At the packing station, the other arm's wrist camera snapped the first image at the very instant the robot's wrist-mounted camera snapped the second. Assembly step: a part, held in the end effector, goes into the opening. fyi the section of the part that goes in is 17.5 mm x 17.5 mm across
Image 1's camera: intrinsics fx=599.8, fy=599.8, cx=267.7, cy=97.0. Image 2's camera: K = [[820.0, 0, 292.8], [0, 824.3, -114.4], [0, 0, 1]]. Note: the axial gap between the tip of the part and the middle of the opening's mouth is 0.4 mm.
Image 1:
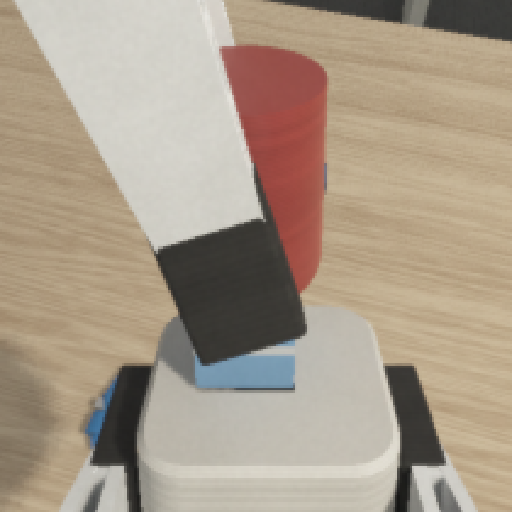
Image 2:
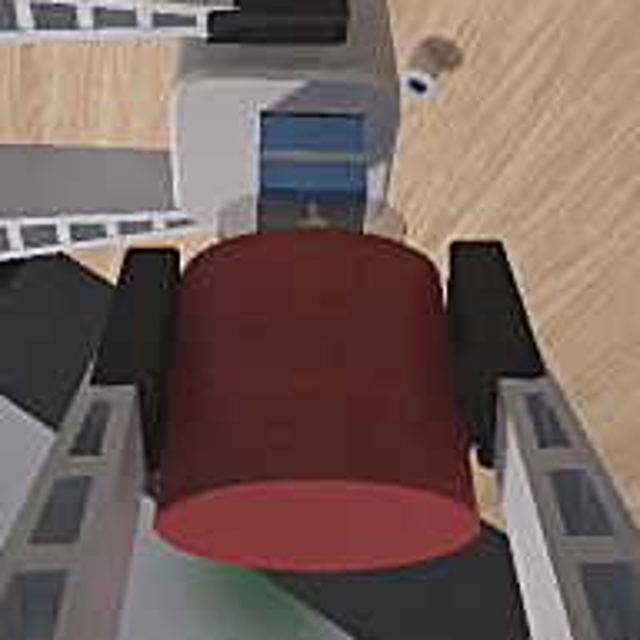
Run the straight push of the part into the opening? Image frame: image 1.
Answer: Yes. It's lined up and straight, so guide it straight in.
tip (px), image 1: (246, 354)
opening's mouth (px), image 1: (246, 355)
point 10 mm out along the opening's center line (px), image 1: (246, 312)
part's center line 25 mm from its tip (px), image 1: (245, 240)
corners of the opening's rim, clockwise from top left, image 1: (204, 324), (291, 324), (294, 391), (194, 391)
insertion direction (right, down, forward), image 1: [0.00, 0.95, 0.32]
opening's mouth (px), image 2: (309, 146)
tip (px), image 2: (308, 148)
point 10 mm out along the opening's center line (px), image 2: (310, 195)
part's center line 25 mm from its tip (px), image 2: (311, 283)
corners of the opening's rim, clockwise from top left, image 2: (260, 111), (363, 114), (354, 179), (257, 177)
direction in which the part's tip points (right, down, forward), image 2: [0.00, -0.55, 0.83]
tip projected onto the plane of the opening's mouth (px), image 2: (308, 146)
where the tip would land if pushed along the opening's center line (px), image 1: (246, 355)
